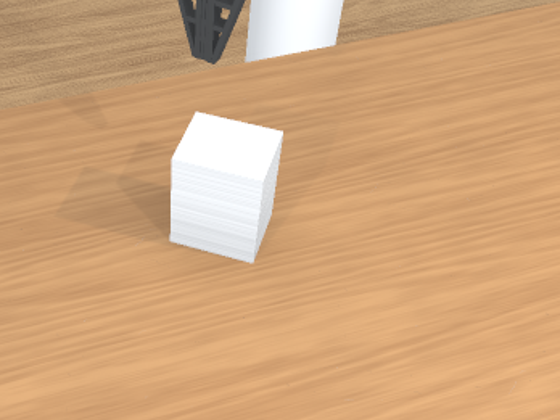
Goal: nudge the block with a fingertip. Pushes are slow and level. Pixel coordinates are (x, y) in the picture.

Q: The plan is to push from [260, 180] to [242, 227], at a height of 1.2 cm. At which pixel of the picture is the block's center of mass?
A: [224, 188]

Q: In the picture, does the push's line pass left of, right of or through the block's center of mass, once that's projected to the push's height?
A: Right of it

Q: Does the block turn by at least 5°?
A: Yes.
